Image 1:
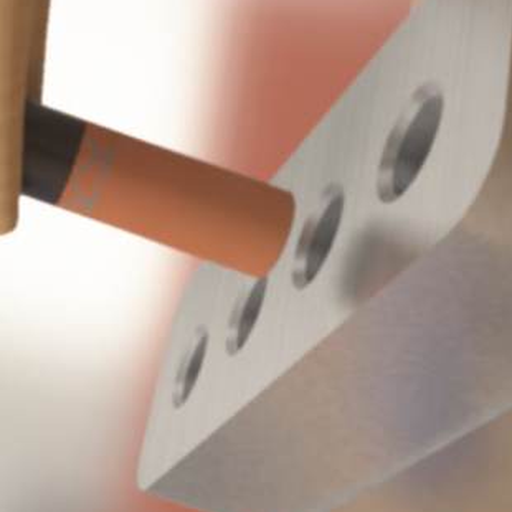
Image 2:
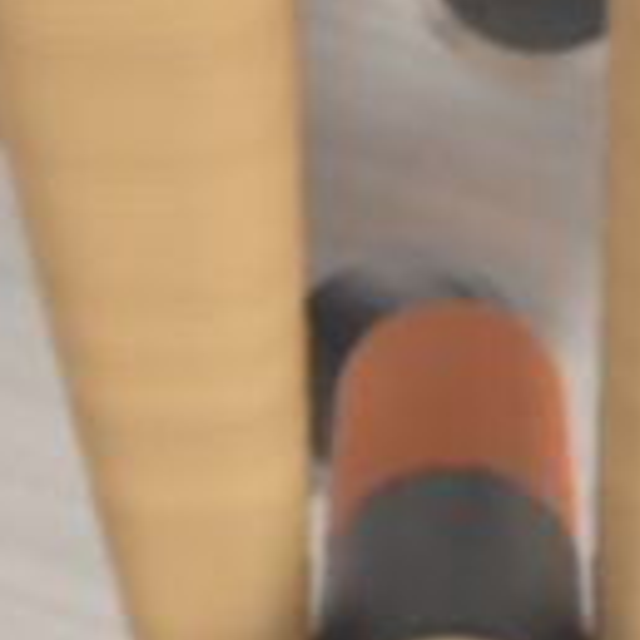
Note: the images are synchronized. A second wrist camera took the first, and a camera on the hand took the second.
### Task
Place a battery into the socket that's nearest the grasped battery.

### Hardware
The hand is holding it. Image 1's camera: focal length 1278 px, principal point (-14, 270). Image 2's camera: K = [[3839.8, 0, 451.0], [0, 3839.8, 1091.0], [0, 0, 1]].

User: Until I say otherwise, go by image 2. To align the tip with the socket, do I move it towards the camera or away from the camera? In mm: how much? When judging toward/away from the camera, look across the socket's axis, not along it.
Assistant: Away, 0.2 mm
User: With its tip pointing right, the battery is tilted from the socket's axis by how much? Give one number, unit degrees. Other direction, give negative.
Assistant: 0.0
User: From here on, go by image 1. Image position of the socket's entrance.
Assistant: (317, 235)
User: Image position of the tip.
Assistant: (277, 236)
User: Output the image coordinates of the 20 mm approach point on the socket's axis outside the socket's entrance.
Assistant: (155, 178)
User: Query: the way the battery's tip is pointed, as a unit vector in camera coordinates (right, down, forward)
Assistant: [0.94, 0.33, 0.06]
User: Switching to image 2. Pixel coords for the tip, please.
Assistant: (451, 410)
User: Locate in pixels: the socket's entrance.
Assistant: (392, 381)
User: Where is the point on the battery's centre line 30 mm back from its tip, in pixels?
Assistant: (451, 634)
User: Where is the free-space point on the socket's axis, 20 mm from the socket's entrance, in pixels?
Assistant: (385, 515)
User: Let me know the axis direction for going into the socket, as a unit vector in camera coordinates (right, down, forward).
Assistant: [0.00, -0.45, 0.90]
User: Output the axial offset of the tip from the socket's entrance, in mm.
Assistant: 5.0 mm
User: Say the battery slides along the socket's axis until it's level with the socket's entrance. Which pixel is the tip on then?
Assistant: (451, 380)
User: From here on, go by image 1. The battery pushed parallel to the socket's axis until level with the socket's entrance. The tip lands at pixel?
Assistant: (317, 250)
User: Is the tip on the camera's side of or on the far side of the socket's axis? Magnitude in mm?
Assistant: Camera's side, 2.2 mm
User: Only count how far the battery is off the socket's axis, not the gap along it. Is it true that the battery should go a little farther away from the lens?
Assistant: Yes
